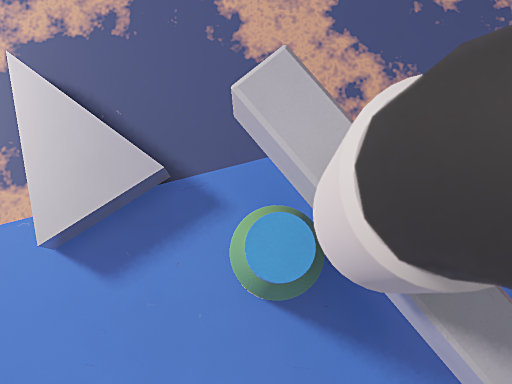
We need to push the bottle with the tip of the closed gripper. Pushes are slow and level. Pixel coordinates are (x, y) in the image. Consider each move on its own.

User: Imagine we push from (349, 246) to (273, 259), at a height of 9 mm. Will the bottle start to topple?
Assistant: No.

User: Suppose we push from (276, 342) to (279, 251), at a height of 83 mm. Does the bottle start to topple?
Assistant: Yes.
